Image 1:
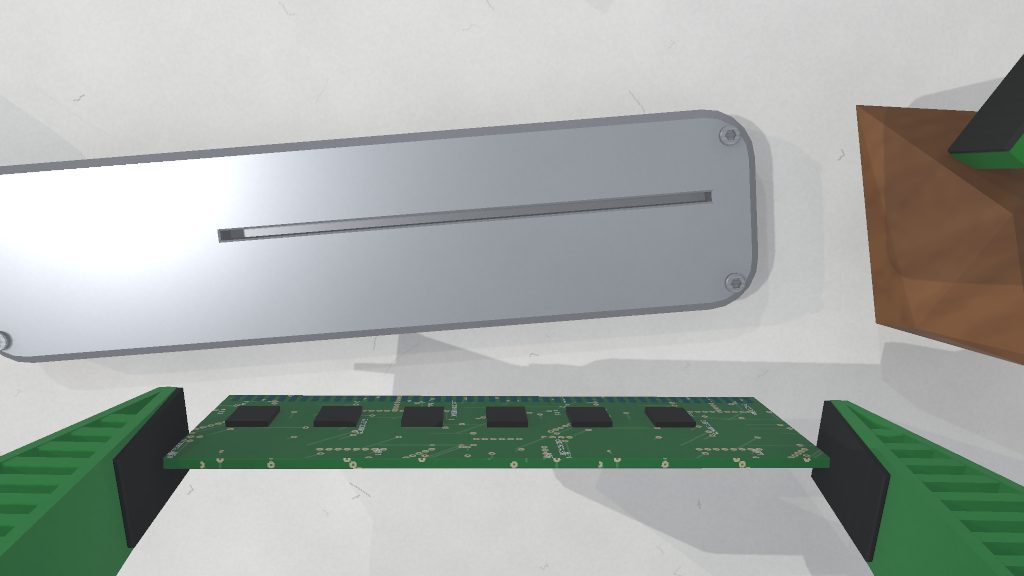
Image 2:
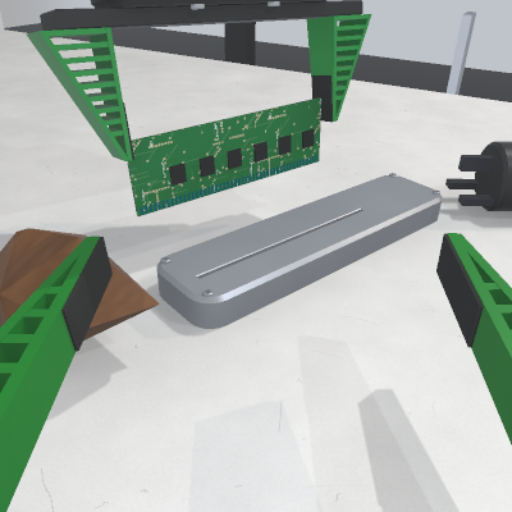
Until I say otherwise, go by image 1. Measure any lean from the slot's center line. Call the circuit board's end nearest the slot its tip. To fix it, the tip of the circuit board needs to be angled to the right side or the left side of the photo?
It needs to be angled to the right side.
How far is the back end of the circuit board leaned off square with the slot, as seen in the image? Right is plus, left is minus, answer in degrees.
3.1°
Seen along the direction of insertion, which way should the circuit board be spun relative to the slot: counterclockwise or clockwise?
It should be spun counterclockwise.
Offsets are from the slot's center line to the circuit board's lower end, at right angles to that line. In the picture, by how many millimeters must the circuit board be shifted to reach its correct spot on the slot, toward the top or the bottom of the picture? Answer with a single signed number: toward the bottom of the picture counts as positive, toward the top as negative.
-33.4 mm
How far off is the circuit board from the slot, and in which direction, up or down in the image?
33.4 mm down
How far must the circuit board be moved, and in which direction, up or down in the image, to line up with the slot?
33.4 mm up
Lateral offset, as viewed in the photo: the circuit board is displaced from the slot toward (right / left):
Right
